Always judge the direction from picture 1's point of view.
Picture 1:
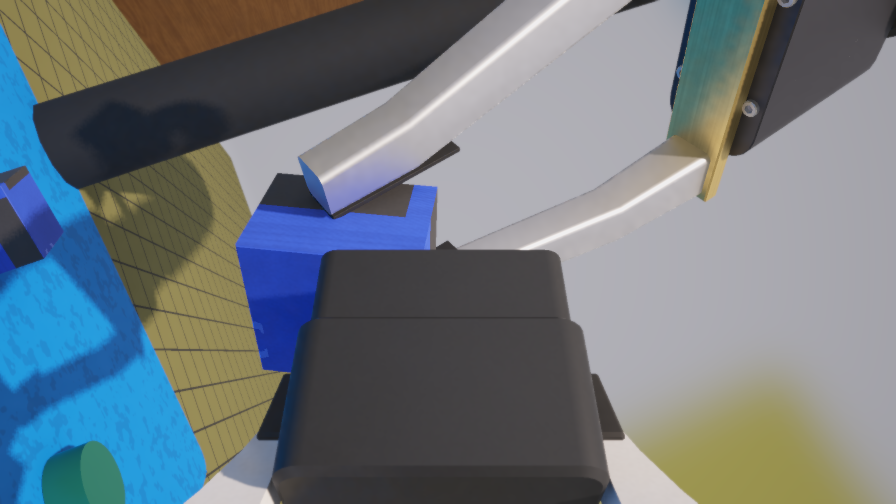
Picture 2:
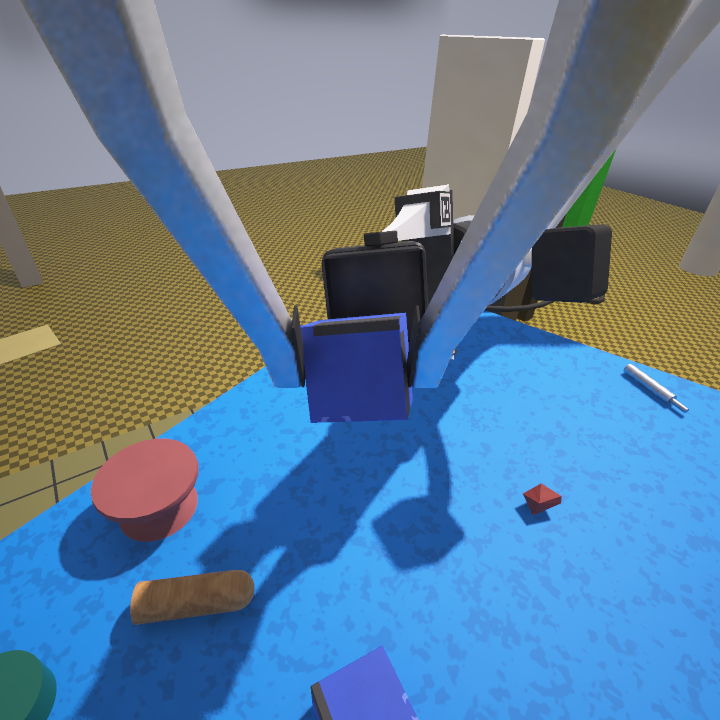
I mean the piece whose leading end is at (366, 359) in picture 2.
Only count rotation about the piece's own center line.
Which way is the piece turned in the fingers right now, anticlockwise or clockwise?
clockwise
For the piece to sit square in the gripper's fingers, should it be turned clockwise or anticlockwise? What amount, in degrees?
anticlockwise, 6°
